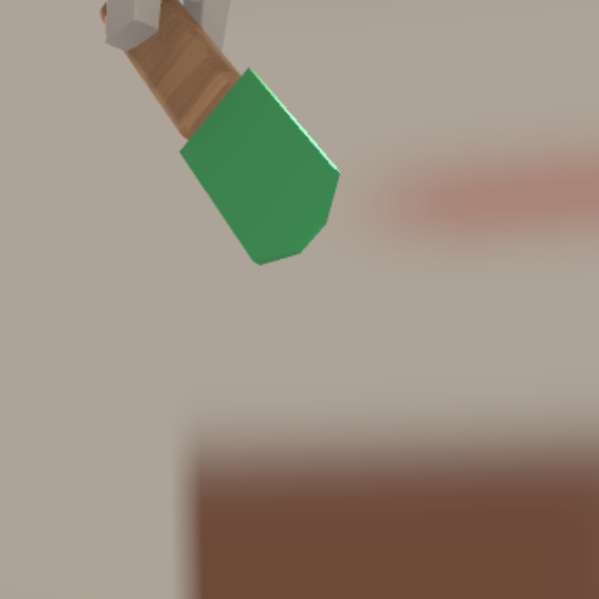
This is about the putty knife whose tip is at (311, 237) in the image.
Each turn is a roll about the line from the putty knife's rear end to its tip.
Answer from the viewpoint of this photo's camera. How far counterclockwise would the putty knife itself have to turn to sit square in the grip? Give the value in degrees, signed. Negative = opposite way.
+11

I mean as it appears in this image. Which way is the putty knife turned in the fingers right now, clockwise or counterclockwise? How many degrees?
clockwise, 11°

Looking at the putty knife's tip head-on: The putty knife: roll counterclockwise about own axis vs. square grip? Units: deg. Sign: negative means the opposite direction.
-11

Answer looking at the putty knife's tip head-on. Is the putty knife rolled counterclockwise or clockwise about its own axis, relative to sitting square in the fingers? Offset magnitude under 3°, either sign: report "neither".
clockwise
